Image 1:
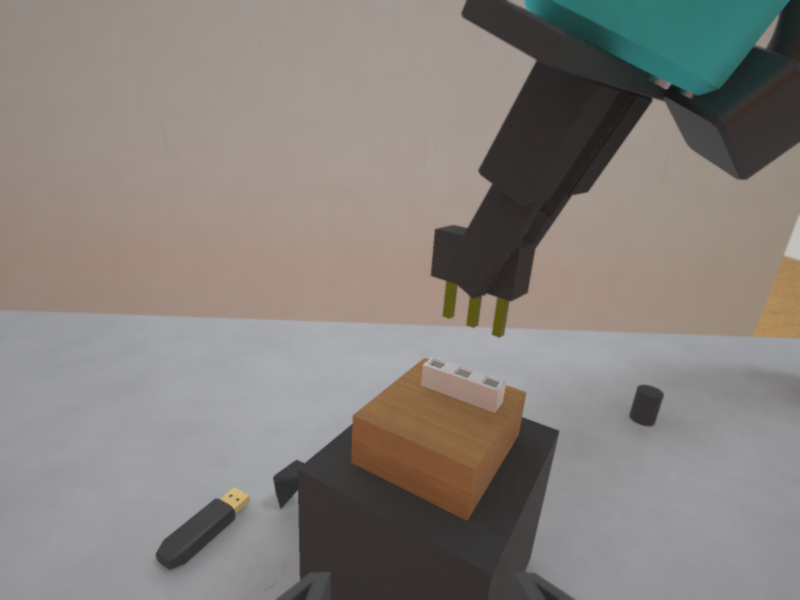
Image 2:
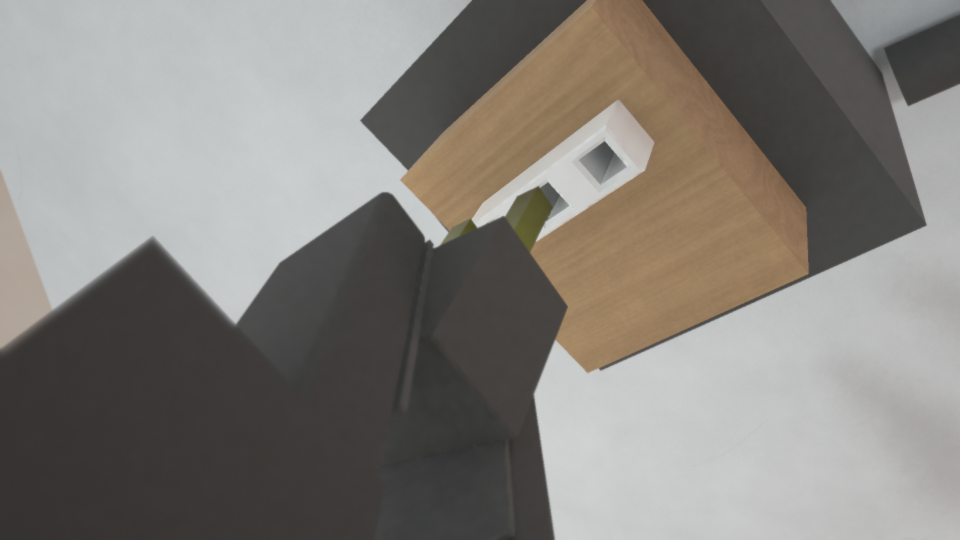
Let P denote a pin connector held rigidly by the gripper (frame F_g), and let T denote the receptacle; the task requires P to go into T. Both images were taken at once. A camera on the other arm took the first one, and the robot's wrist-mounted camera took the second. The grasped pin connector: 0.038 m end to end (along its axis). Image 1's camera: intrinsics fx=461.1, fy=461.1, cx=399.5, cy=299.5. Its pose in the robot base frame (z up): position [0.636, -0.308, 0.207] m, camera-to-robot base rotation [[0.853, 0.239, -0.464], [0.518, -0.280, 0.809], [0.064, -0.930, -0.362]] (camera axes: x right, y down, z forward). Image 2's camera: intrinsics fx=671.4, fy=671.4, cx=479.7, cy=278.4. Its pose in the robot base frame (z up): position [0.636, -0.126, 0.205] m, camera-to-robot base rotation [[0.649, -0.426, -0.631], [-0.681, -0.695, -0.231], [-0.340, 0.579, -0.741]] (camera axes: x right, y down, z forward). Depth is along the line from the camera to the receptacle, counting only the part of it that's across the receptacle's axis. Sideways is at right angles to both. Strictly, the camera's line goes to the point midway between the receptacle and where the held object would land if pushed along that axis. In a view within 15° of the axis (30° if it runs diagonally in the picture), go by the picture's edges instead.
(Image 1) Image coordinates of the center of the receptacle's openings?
(463, 372)
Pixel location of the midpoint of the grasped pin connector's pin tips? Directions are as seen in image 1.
(472, 325)
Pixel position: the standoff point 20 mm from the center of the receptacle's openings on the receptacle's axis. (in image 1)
(469, 327)
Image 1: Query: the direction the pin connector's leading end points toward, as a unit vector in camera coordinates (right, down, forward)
[-0.06, 0.93, 0.37]
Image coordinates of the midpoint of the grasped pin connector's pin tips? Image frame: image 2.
(468, 232)
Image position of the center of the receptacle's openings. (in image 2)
(546, 204)
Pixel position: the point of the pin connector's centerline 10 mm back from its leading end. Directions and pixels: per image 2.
(442, 272)
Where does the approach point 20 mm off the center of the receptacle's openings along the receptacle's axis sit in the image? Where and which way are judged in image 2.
(508, 273)
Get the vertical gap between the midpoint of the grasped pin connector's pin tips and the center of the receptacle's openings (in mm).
17.7
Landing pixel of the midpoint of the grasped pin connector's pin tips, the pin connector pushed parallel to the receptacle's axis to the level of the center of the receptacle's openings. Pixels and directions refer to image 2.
(506, 175)
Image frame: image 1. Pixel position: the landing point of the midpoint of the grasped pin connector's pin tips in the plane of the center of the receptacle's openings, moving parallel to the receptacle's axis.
(467, 363)
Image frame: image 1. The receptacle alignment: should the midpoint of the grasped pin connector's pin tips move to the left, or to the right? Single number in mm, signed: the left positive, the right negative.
0.9
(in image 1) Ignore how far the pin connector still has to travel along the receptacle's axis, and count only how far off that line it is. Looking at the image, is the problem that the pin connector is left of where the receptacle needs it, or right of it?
It's right of it.
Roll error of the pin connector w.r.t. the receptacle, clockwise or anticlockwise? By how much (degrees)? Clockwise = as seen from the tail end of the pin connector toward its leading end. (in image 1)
10° clockwise
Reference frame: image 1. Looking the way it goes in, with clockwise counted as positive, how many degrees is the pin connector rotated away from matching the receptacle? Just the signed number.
+10
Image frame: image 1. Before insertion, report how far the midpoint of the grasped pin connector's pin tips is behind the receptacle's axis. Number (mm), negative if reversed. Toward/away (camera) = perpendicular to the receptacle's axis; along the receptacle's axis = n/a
8.0
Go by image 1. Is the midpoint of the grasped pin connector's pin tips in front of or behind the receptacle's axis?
Behind
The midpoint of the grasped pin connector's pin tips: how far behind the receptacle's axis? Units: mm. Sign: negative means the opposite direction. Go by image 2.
-0.8
